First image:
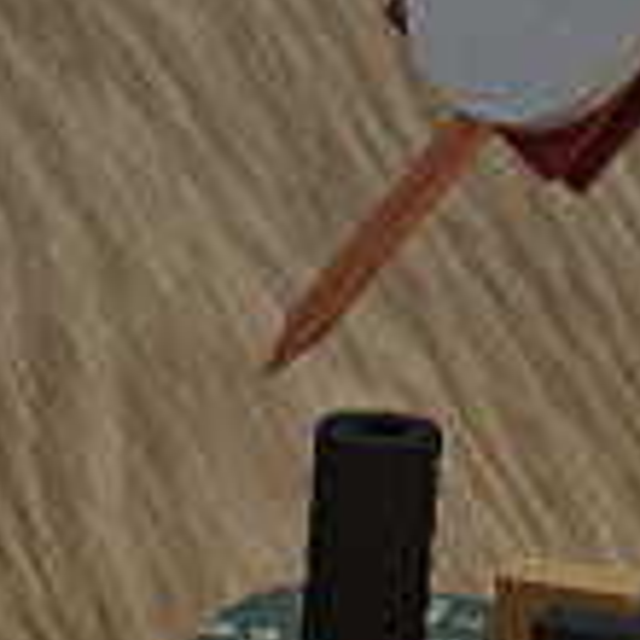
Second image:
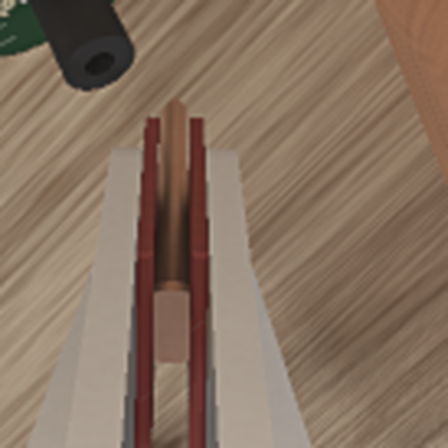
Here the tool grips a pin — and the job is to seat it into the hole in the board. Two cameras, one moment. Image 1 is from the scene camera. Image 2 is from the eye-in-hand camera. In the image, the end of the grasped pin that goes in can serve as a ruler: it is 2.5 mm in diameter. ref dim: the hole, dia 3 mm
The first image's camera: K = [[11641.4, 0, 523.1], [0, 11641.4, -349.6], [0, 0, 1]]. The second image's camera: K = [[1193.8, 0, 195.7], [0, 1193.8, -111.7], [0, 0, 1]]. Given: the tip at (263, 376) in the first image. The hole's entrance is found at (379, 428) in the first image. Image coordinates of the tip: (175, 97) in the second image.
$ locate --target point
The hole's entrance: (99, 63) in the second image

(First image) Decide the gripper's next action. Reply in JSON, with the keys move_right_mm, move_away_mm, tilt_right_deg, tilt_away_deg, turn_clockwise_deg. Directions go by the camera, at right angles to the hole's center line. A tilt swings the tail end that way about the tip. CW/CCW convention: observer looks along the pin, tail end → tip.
{"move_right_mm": 6.8, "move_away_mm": 3.0, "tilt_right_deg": -35, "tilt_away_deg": -3, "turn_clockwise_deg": 0}
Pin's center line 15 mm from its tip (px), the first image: (430, 176)
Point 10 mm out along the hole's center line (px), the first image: (392, 260)
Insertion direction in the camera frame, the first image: [-0.08, 0.97, 0.23]
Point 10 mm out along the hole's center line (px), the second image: (138, 142)
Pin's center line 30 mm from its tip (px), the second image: (172, 267)
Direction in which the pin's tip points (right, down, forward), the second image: [-0.01, -0.24, 0.97]
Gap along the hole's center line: 4 mm
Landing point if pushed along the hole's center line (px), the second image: (161, 71)
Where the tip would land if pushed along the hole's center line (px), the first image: (259, 435)
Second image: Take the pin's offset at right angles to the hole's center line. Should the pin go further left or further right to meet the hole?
left
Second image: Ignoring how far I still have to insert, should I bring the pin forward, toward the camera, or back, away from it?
I should bring it forward.
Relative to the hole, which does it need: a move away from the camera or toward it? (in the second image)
toward
